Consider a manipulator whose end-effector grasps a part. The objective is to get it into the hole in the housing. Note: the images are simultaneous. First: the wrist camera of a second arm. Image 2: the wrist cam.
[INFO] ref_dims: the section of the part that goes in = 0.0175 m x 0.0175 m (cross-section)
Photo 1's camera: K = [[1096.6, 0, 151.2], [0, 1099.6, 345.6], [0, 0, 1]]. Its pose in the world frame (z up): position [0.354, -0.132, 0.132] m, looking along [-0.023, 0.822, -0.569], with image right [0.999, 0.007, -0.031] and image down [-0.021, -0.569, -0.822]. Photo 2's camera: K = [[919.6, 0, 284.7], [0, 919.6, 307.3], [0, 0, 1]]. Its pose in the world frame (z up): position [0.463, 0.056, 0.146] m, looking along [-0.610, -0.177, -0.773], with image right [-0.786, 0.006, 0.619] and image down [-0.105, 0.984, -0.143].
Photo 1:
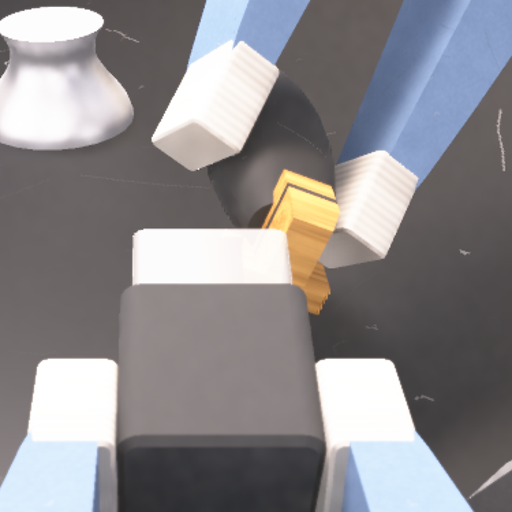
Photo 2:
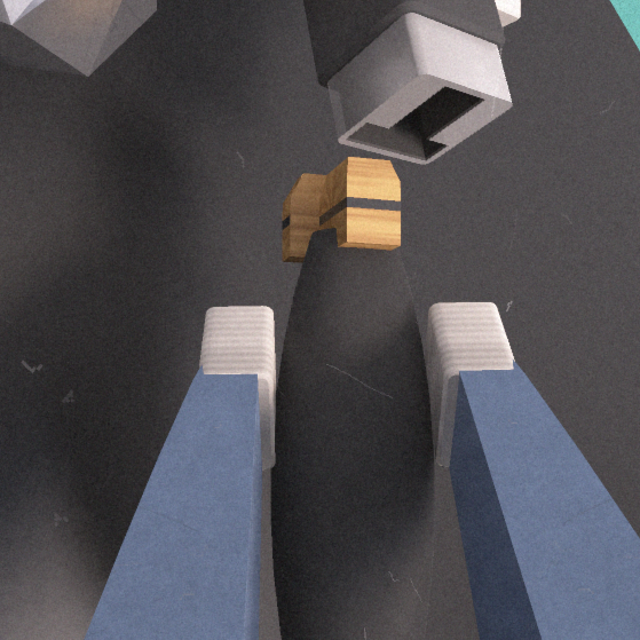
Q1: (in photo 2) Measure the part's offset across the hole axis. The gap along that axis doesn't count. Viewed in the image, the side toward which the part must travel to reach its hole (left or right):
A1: Right
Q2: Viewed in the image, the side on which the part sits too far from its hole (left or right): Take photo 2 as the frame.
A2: Left
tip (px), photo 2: [353, 171]
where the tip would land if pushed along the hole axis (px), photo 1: [299, 307]
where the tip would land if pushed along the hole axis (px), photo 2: [343, 119]
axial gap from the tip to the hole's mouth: 9.3 mm
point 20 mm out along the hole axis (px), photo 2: [449, 235]
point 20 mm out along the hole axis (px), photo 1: [203, 194]
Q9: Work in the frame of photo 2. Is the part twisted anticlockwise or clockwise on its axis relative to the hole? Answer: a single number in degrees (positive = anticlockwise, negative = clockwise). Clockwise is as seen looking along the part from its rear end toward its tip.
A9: 21
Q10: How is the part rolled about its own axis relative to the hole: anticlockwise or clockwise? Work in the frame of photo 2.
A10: anticlockwise
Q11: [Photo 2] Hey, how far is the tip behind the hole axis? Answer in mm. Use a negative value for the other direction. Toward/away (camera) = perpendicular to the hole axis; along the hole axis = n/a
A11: -7.0
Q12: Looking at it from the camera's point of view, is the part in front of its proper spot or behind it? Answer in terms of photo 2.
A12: front
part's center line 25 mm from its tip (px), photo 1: [277, 193]
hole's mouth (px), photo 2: [424, 123]
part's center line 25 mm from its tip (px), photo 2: [353, 334]
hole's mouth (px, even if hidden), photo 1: [207, 285]
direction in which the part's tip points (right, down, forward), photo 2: [0.01, -0.99, 0.14]
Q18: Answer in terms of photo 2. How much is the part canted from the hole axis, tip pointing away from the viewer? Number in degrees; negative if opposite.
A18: -10
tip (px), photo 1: [293, 263]
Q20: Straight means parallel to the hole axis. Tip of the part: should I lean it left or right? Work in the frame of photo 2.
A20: Left.
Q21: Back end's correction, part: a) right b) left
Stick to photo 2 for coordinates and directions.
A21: a
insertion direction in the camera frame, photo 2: [-0.14, -0.93, 0.34]
